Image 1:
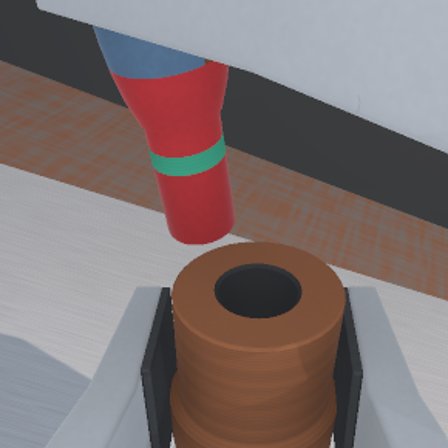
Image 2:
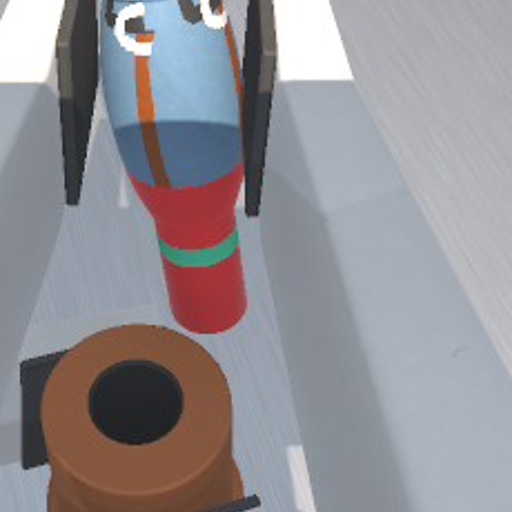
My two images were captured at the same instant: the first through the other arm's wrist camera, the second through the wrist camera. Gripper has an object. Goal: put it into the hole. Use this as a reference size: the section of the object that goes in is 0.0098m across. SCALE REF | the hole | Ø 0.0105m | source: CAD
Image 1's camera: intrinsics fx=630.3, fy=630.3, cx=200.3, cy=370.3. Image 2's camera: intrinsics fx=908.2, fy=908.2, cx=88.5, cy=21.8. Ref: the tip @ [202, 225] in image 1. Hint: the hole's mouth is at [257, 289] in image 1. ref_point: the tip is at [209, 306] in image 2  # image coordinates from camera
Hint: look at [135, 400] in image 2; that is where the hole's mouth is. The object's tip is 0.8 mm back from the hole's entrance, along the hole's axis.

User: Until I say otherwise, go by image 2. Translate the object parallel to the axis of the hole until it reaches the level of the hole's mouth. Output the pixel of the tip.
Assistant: [209, 310]

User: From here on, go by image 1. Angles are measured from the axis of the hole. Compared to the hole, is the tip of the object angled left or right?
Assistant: Right.

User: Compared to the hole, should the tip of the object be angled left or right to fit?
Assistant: Left.

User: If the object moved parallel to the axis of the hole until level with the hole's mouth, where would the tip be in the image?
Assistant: [202, 229]

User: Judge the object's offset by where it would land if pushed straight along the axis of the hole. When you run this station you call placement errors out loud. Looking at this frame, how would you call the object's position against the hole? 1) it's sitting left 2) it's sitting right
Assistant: 1

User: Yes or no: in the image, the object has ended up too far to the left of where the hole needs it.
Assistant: Yes

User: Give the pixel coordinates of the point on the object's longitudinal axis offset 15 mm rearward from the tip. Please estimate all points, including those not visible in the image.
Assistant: [183, 127]

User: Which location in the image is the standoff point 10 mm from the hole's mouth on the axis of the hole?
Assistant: [260, 223]

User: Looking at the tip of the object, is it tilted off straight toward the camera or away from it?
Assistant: Away

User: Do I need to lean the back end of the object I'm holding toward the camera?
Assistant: No.

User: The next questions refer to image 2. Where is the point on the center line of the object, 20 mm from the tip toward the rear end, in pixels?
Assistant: [188, 181]

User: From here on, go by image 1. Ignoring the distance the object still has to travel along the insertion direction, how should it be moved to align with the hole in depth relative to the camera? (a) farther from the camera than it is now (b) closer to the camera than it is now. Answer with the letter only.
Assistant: b

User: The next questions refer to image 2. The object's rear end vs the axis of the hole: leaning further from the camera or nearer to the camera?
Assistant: Further

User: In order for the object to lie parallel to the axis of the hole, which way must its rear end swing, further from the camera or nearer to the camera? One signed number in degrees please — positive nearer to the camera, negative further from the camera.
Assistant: 6
